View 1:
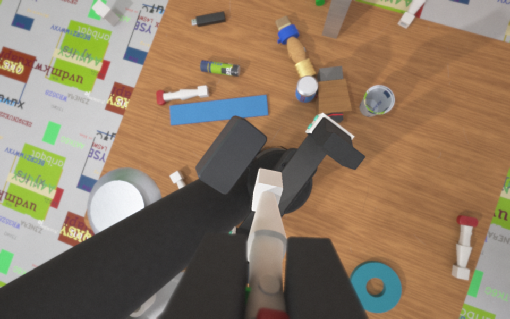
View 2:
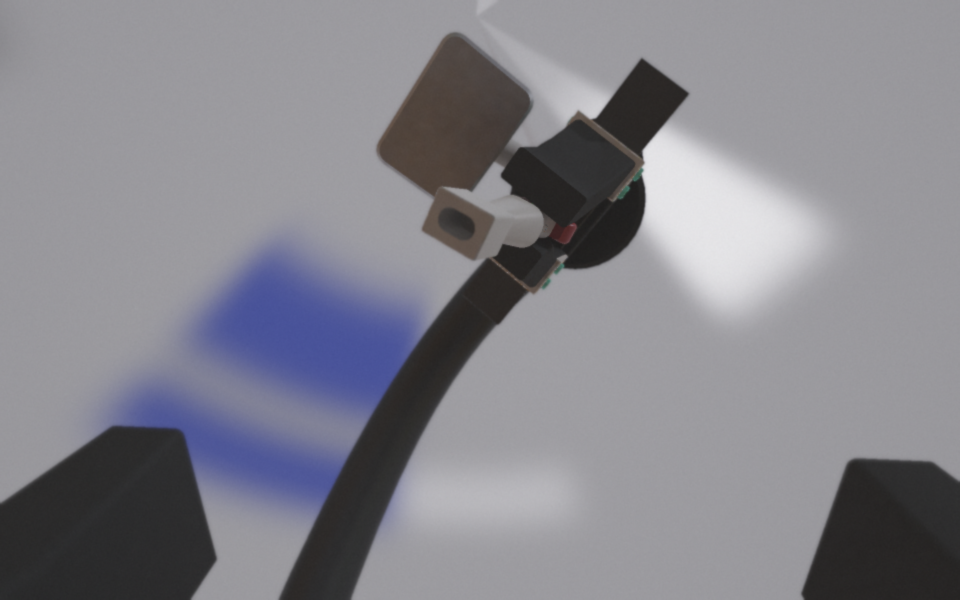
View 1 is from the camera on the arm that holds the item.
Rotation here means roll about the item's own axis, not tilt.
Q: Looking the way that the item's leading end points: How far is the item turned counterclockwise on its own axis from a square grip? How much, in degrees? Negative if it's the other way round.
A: -11.3
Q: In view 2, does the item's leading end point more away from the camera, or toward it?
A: Toward
